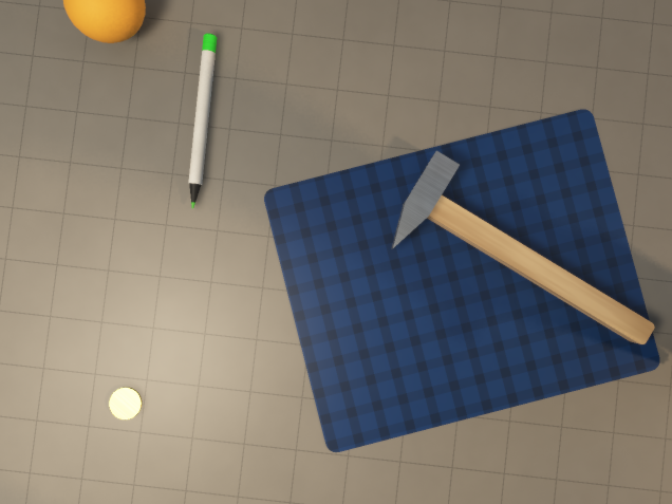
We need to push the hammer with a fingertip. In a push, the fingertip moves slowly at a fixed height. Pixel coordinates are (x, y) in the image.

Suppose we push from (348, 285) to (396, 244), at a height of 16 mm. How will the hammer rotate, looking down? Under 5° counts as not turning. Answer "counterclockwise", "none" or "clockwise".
none
